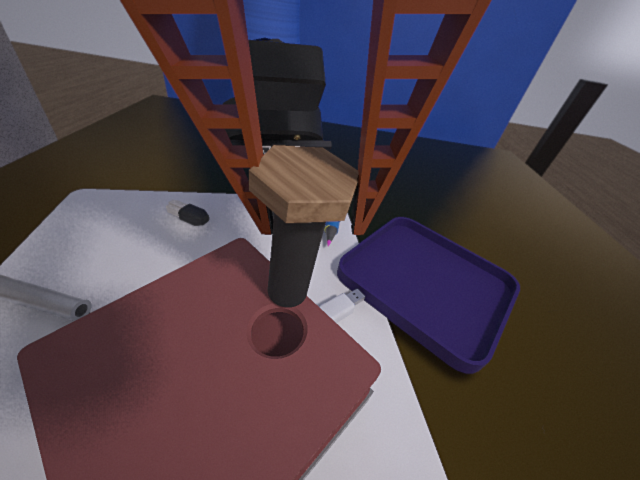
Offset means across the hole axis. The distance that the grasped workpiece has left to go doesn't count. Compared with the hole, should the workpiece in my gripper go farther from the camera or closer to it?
It should go closer to the camera.

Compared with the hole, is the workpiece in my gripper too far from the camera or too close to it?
It's too far from the camera.

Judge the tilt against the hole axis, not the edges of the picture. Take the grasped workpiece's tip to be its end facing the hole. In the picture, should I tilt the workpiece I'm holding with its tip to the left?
No

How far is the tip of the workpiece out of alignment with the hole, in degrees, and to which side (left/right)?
6 degrees, left

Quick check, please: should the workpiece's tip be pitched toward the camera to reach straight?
Yes

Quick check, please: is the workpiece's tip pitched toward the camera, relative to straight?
No

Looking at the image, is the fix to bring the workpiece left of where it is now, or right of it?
The fix is to bring it left.

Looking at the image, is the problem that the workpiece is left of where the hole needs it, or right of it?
It's right of it.
